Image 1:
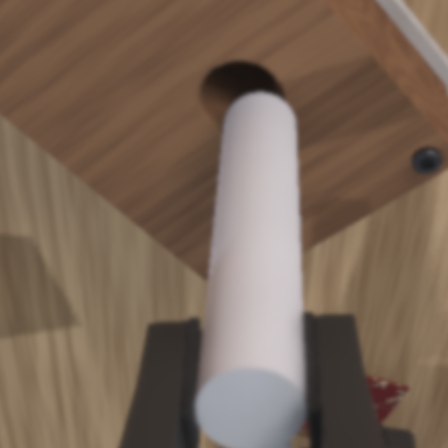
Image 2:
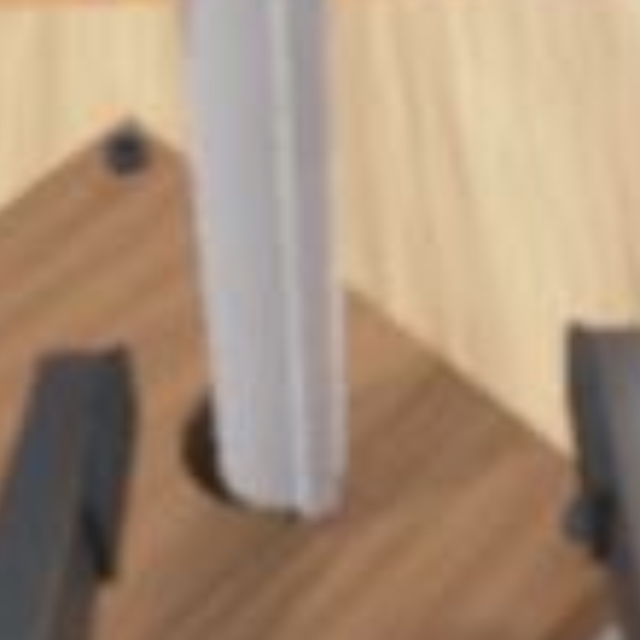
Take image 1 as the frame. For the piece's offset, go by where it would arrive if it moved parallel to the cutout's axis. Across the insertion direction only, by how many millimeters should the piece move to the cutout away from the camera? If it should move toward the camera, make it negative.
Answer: -4.7 mm

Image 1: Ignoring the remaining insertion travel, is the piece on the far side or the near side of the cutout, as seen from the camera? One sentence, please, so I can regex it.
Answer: It is on the far side.

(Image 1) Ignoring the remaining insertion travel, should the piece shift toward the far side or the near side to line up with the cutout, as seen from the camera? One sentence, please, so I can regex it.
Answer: It should shift toward the near side.

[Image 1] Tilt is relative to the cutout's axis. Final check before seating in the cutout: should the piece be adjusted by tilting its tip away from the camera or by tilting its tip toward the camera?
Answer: It should be adjusted by tilting its tip 12° toward the camera.

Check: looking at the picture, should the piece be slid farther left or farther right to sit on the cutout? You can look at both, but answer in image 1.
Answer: Farther left

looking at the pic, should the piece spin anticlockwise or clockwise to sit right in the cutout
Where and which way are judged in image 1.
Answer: anticlockwise

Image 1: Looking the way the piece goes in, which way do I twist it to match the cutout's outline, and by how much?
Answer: Counterclockwise, 16°
